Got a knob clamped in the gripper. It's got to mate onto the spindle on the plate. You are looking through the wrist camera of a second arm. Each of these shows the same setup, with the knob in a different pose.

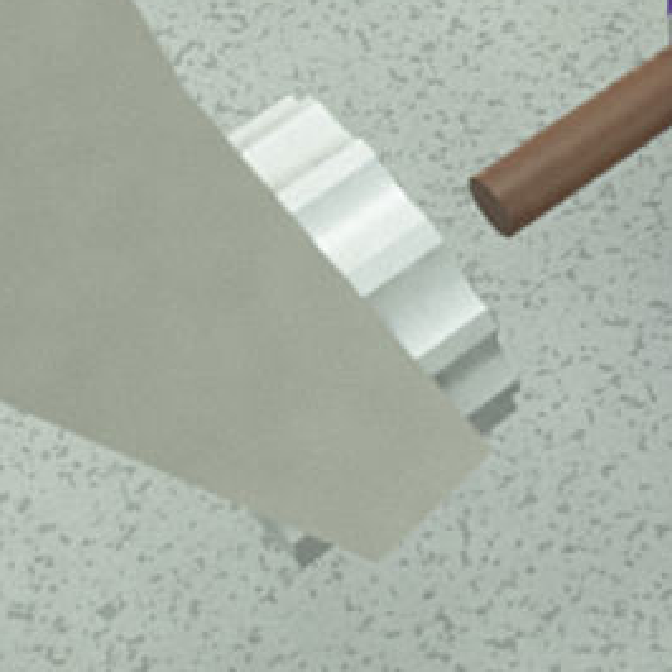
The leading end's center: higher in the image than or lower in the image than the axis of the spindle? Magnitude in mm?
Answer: 1 mm higher
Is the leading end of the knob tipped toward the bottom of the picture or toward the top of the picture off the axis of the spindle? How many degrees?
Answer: 1 degree up
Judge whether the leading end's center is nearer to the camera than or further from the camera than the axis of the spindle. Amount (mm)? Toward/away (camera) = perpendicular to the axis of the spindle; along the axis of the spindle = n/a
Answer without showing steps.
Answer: 1 mm further
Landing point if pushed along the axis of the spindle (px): [481, 204]

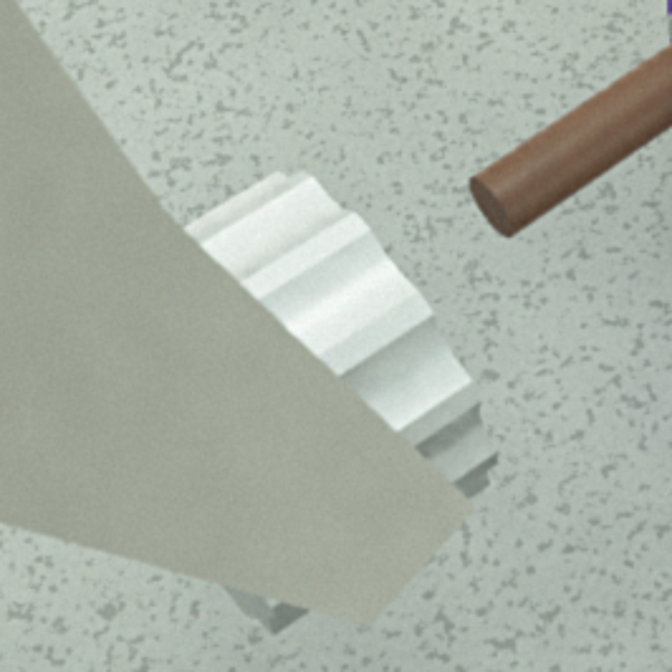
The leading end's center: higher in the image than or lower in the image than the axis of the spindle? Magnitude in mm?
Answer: 3 mm lower
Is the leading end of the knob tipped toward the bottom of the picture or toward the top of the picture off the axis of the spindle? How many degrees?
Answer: 2 degrees down
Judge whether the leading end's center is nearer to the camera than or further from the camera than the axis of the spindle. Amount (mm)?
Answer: 5 mm further
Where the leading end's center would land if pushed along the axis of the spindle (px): [498, 252]

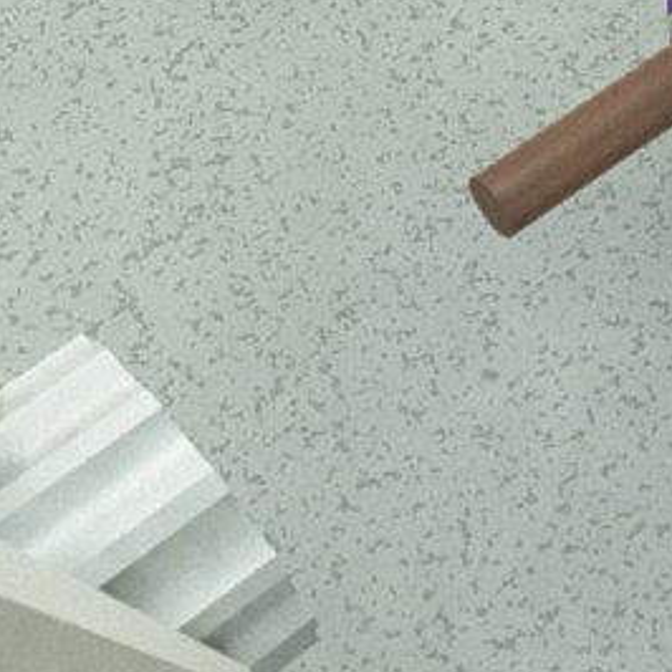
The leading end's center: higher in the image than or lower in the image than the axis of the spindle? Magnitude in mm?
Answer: 5 mm lower
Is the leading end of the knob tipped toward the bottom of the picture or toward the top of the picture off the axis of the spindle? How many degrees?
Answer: 1 degree up
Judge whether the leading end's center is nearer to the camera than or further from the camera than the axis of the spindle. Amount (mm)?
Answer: 7 mm further
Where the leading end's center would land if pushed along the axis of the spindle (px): [508, 277]

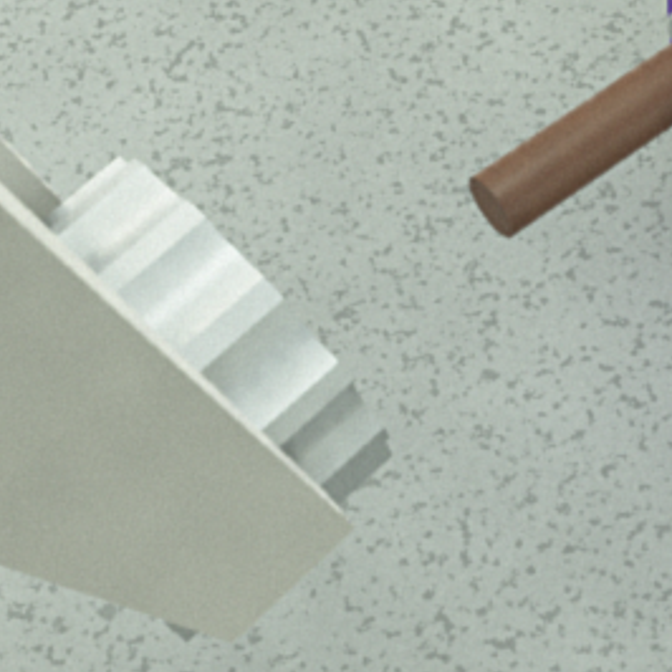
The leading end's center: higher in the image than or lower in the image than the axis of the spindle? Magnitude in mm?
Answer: 3 mm higher
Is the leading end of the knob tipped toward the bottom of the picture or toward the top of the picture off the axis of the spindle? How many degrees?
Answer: 7 degrees up
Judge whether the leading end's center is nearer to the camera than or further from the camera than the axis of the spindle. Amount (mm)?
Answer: 1 mm further
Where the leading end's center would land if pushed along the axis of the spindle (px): [463, 173]

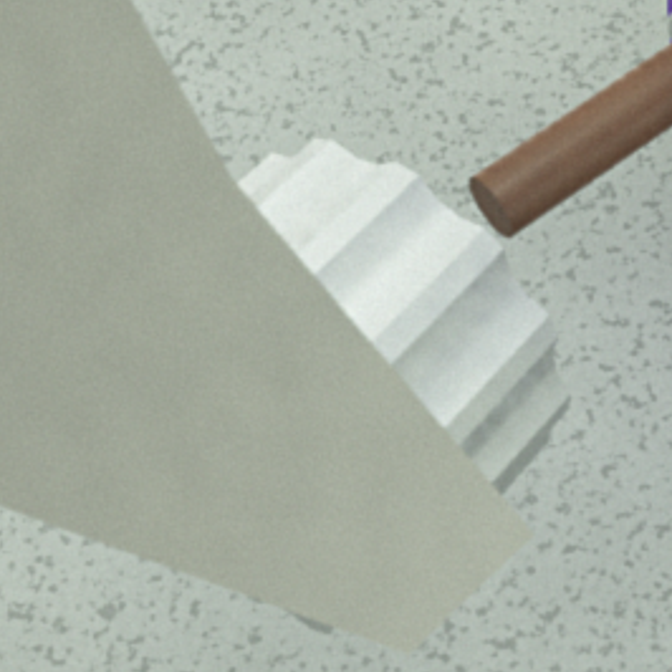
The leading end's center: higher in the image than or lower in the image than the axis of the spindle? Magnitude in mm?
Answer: 2 mm lower
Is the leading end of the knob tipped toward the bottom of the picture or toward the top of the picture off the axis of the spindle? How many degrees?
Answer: 9 degrees up
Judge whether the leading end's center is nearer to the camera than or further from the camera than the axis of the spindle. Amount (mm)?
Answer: 3 mm nearer
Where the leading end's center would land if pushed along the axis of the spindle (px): [519, 228]
